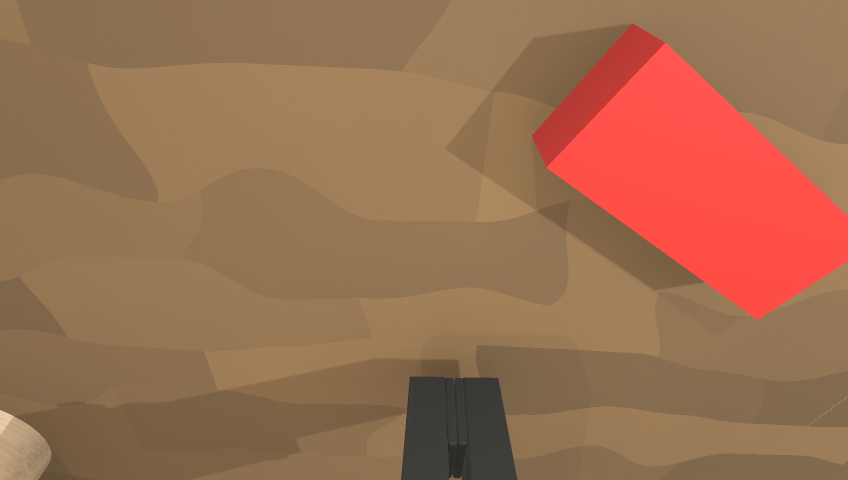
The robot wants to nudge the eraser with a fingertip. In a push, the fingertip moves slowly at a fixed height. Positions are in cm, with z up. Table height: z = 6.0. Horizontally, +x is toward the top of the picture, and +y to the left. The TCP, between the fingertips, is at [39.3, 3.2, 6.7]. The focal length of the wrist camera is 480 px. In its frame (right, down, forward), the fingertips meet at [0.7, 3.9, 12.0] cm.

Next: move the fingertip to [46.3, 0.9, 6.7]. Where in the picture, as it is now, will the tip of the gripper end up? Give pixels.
[601, 135]

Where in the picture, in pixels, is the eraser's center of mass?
[702, 188]

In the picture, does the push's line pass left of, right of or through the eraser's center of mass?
Left of it

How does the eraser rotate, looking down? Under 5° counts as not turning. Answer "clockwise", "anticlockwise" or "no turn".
clockwise

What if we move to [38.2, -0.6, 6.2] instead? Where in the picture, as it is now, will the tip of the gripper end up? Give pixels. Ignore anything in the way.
[586, 408]

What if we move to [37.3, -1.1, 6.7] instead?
[605, 441]

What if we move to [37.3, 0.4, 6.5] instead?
[549, 438]

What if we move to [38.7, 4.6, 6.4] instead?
[397, 402]

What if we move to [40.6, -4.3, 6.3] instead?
[762, 352]
